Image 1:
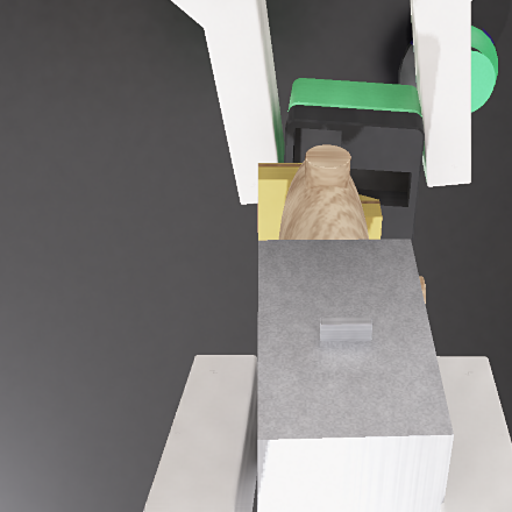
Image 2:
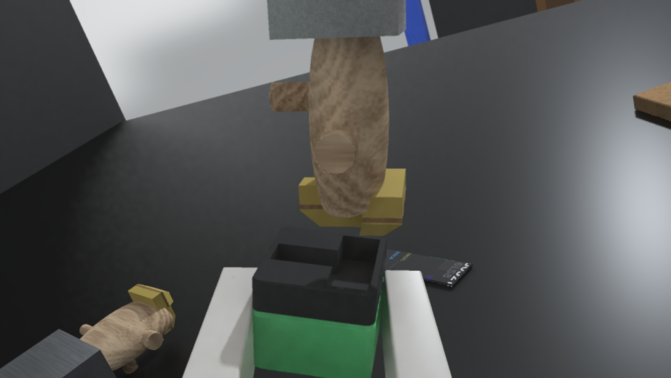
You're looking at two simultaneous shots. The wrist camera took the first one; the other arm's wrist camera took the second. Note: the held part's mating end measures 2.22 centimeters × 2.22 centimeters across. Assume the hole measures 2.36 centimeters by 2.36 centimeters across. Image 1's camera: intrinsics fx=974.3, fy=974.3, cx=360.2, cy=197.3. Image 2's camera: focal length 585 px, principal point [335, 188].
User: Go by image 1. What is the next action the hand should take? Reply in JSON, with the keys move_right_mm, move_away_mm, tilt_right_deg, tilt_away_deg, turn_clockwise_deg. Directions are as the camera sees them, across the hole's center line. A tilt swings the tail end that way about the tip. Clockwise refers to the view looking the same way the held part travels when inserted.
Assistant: {"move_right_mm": 6.4, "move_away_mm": 1.1, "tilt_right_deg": -5, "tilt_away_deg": -5, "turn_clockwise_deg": 1}
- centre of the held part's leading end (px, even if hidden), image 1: [317, 202]
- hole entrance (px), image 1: [351, 186]
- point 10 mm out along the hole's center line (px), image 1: [350, 210]
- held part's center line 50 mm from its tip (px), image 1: [333, 390]
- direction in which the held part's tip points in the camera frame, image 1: [-0.09, -0.55, 0.83]
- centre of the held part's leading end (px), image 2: [353, 223]
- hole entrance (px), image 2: [324, 256]
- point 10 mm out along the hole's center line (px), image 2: [325, 217]
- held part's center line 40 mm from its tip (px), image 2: [347, 35]
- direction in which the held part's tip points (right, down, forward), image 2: [0.04, 0.96, 0.28]
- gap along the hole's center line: 9.7 mm
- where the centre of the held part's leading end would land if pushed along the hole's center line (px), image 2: [351, 262]
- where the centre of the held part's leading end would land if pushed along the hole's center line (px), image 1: [319, 179]

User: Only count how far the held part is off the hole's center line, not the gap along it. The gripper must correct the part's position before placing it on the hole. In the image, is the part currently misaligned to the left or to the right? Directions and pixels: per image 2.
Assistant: To the right

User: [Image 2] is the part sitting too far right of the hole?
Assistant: yes

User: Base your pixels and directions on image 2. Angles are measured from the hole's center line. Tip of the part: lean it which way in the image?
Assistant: Left

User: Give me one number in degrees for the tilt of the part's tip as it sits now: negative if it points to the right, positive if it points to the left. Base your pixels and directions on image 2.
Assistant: -4°
